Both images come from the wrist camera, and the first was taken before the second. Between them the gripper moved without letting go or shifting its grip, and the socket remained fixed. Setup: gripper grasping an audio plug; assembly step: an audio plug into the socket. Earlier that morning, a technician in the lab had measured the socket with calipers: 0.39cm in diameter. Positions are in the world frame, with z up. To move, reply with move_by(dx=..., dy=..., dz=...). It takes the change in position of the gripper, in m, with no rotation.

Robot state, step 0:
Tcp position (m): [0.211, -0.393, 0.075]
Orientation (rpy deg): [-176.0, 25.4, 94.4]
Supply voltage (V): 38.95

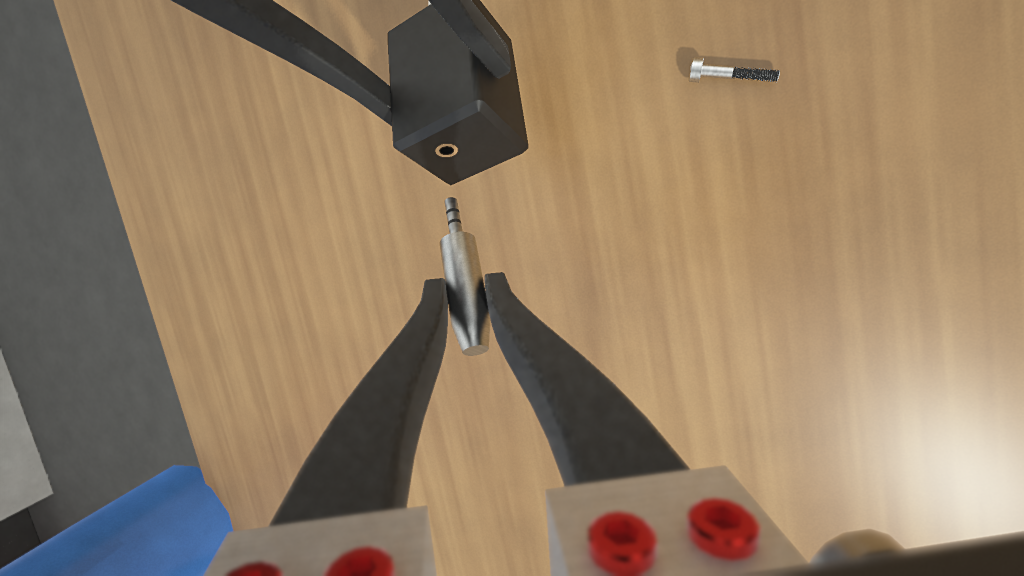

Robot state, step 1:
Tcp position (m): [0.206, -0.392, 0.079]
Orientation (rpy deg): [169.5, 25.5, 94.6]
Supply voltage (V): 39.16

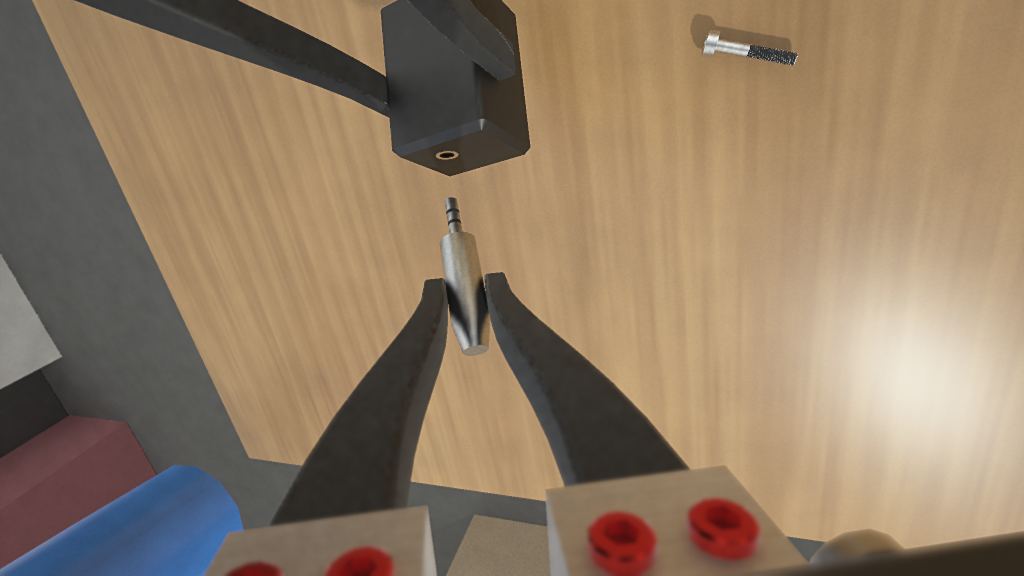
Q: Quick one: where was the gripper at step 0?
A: [0.211, -0.393, 0.075]
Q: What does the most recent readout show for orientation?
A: [169.5, 25.5, 94.6]
